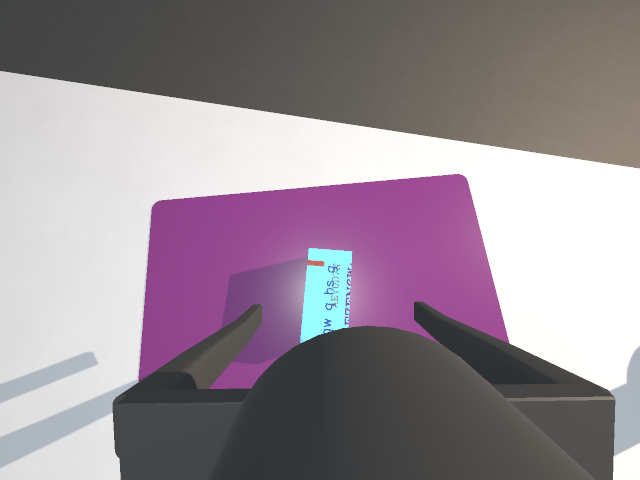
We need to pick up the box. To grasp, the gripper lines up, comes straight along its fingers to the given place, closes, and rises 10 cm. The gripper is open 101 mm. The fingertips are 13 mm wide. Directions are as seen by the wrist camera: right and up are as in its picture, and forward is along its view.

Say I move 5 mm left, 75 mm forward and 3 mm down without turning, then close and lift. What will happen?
It's held firmly, and lifts cleanly.

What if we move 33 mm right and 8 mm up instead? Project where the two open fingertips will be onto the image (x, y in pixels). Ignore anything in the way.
(311, 301) and (463, 298)

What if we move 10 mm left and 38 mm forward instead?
(261, 298) and (382, 296)
